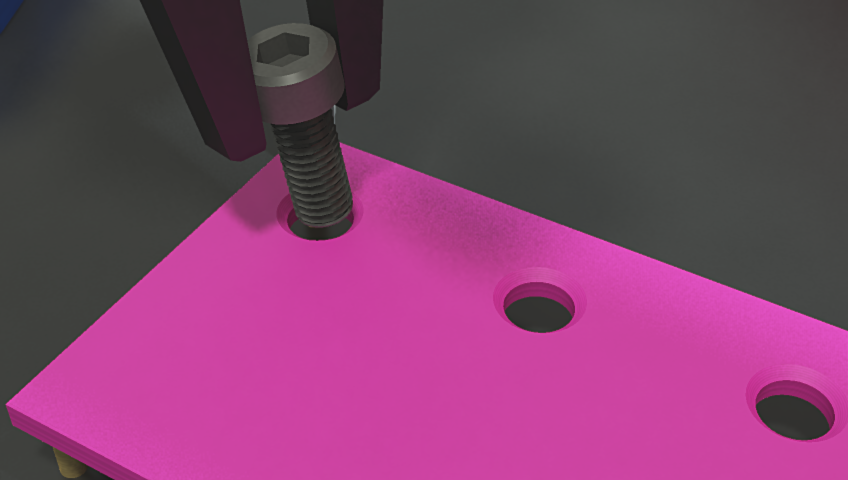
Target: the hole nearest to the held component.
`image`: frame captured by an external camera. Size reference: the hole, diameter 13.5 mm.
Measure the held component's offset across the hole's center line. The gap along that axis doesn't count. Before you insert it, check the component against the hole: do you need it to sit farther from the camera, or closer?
Farther
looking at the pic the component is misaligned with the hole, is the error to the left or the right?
to the right
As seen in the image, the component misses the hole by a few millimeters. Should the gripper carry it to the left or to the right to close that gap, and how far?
To the left, 1.0 mm
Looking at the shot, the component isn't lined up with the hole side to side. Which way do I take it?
Left
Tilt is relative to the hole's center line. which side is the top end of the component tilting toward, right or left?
left
